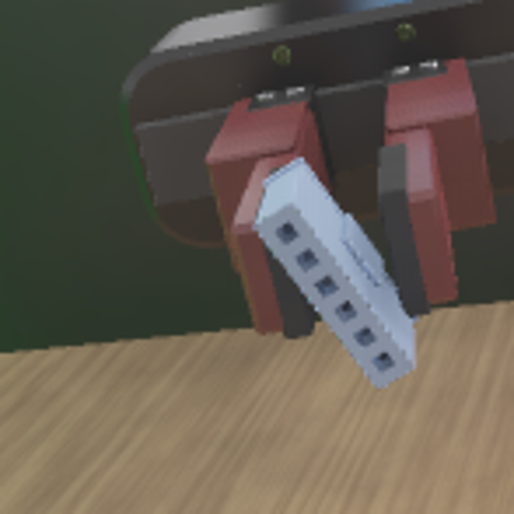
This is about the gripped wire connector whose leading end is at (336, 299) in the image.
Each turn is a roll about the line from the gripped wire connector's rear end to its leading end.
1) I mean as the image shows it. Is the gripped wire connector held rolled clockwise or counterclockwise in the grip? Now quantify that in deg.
Counterclockwise, 22.7°
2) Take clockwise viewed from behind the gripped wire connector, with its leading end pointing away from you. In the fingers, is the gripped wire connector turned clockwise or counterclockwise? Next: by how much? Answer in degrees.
Clockwise, 22.7°
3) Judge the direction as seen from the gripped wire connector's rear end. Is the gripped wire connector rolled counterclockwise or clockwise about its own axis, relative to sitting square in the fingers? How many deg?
Clockwise, 22.7°
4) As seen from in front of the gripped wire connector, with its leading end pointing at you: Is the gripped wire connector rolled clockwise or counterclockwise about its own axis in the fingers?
Counterclockwise
